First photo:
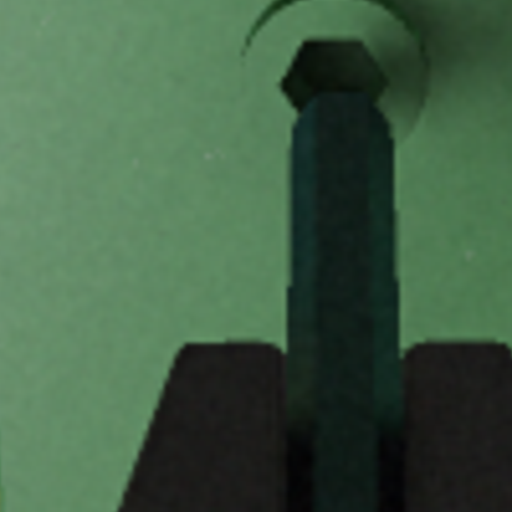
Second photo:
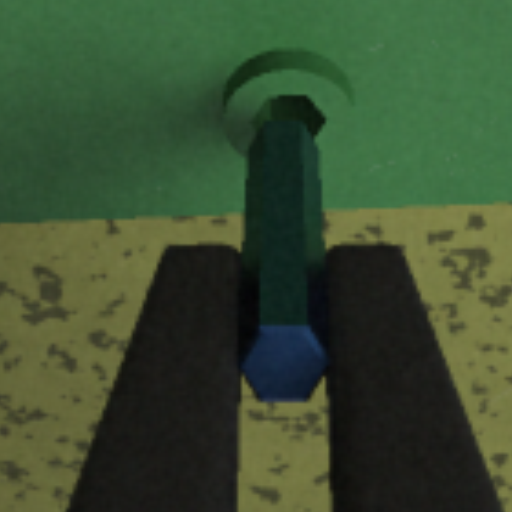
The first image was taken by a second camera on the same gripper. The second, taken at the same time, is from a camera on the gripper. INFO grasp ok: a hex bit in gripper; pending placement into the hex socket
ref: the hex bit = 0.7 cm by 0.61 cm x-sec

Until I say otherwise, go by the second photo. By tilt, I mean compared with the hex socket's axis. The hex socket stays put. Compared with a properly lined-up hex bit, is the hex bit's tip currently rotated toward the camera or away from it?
The tip is rotated 20.7° away from the camera.
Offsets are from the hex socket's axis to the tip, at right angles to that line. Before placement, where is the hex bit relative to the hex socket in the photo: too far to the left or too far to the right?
It's too far to the left.
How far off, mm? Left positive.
0.6 mm
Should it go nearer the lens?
No
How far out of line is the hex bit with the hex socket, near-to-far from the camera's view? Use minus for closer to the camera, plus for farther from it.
-1.1 mm
